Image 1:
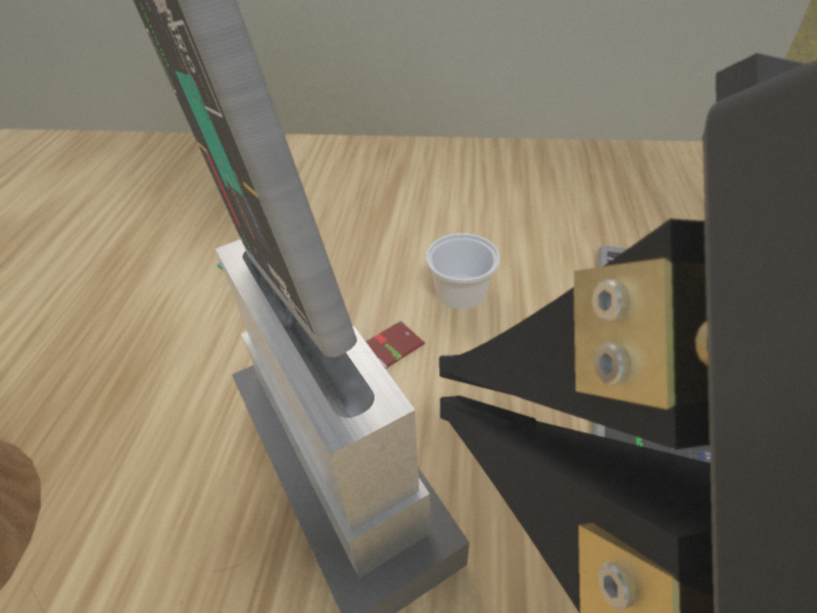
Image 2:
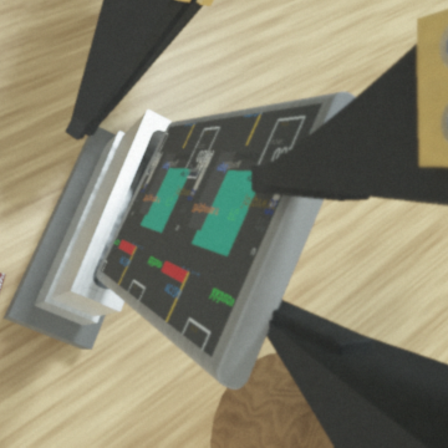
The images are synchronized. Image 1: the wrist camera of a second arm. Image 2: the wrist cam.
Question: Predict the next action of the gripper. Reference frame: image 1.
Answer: Tilt the held piece's rear end 6.6° right and 14.1° to the near side, pivoting on its tip. Then push it straight in.
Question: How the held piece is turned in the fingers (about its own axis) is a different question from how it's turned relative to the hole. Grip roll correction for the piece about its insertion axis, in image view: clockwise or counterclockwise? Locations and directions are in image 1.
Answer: counterclockwise
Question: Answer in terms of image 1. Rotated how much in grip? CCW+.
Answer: -27.2°
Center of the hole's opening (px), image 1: (299, 316)
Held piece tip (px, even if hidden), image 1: (293, 291)
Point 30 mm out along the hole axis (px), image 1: (274, 225)
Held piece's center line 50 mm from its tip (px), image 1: (209, 89)
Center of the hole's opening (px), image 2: (134, 205)
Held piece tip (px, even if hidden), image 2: (141, 200)
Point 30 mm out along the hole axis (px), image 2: (159, 189)
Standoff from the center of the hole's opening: 9.2 mm
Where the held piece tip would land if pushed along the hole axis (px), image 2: (134, 205)
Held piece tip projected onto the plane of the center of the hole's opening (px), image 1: (300, 315)
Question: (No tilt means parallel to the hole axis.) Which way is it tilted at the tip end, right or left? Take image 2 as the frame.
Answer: right
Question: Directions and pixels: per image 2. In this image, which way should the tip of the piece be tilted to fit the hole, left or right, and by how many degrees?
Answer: Left, 1.9 degrees
